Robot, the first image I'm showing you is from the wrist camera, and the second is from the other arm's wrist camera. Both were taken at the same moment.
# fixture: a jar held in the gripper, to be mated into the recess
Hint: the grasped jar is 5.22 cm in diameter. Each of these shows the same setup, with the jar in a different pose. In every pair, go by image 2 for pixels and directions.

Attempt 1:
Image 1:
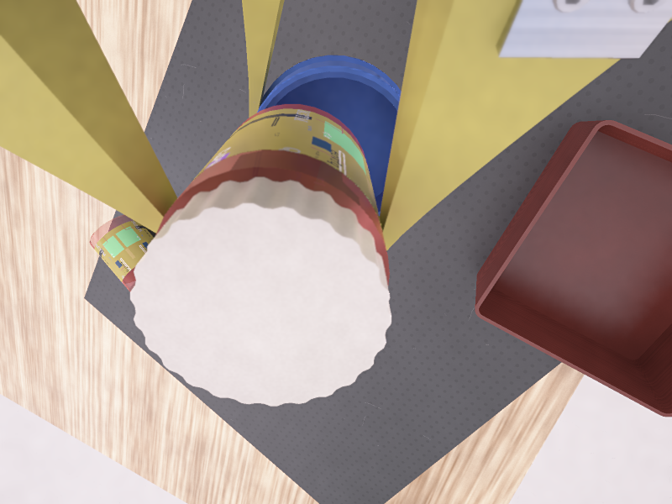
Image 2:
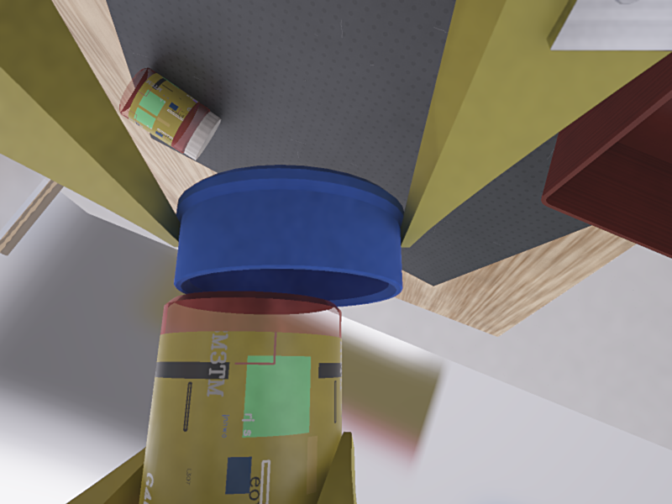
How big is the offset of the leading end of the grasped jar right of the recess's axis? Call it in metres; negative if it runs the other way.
-0.010
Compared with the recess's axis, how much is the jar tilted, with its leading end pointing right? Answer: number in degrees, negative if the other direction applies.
0
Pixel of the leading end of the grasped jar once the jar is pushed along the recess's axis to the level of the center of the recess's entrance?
x=257, y=298

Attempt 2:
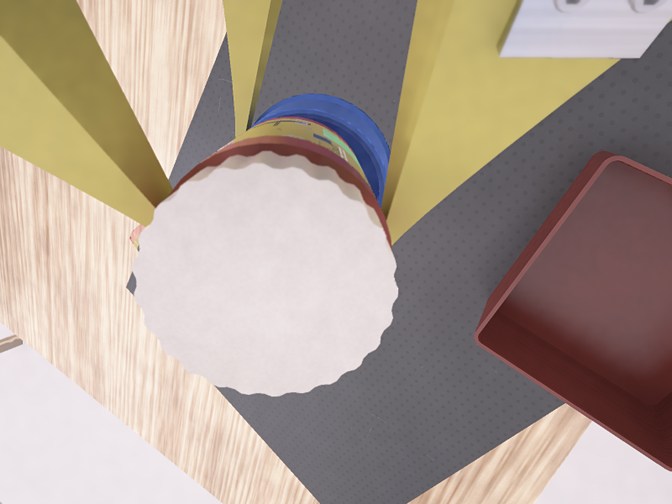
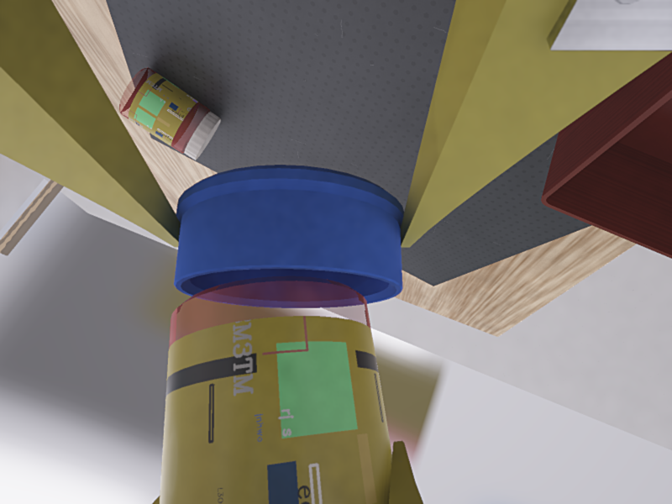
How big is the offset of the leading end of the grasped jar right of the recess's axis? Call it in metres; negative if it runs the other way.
-0.005
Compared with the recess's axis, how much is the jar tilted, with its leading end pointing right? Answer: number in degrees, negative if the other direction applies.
-6
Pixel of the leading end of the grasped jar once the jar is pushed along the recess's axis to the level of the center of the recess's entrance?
x=273, y=292
